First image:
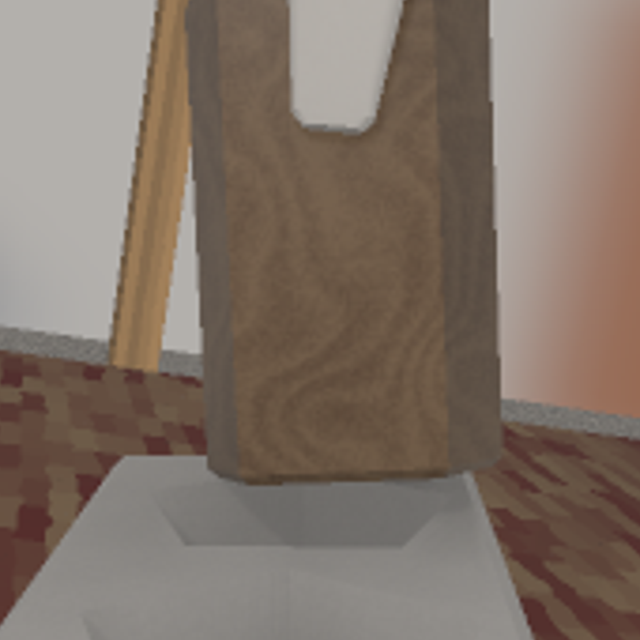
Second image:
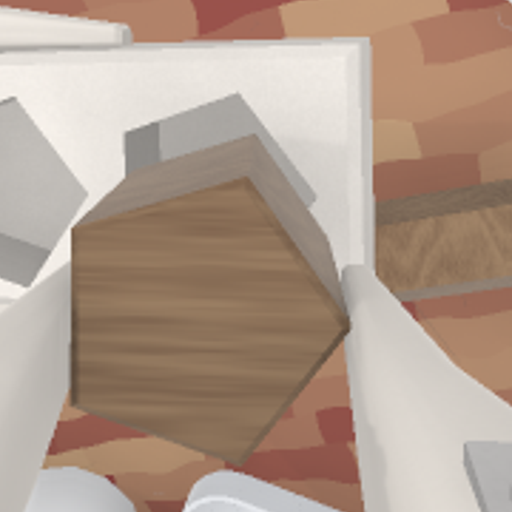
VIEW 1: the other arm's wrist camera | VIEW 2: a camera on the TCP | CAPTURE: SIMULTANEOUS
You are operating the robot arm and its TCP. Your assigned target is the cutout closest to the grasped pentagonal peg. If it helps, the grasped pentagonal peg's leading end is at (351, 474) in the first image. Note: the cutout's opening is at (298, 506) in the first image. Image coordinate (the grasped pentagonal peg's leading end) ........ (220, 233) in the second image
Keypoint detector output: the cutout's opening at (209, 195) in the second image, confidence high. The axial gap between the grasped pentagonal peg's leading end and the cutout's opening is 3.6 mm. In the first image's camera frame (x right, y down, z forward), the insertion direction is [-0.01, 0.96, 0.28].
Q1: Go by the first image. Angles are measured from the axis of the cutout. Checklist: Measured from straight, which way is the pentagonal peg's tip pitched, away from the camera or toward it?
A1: The tip is pitched 11° toward the camera.
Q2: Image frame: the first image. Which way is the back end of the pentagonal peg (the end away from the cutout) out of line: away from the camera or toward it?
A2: Away from the camera
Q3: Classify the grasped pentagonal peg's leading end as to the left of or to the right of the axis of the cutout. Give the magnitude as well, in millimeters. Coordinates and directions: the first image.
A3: right, 6.6 mm
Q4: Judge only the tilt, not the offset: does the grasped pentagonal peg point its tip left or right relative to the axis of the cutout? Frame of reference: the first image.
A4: right
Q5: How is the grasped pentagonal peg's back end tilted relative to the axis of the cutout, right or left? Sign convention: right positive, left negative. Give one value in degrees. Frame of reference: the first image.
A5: -3
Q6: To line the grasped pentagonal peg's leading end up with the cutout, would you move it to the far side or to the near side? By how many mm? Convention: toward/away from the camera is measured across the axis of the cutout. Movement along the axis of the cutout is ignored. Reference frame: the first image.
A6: near side, 2.5 mm
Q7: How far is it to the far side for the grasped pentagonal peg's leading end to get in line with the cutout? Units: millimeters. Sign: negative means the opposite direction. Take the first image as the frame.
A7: -2.5
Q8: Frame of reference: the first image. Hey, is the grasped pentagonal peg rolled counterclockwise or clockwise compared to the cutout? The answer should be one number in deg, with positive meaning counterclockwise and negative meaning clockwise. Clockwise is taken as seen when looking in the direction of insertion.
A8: -3
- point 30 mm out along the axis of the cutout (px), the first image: (299, 261)
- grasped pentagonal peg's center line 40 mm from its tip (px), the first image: (338, 147)
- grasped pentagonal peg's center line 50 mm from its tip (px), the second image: (201, 303)
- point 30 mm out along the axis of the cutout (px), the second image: (164, 234)
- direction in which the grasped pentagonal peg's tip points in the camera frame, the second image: [0.04, -0.10, 0.99]
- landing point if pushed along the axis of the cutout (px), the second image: (224, 228)
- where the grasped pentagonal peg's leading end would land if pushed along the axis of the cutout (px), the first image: (351, 502)
